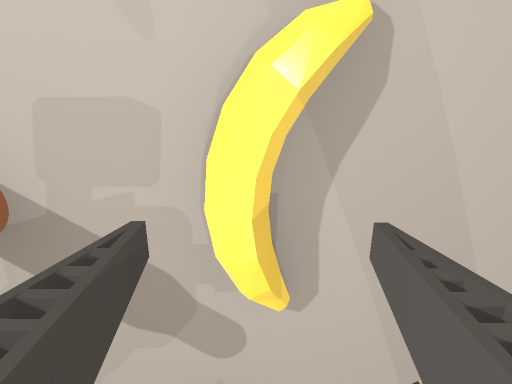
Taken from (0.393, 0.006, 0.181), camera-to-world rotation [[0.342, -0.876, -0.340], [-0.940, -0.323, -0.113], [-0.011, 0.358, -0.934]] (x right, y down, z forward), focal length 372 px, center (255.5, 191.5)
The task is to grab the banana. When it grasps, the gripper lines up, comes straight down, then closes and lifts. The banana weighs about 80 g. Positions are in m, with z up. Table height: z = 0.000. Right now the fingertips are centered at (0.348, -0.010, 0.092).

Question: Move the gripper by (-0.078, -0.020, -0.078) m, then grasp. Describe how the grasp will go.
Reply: It slips out of the fingers as they lift.
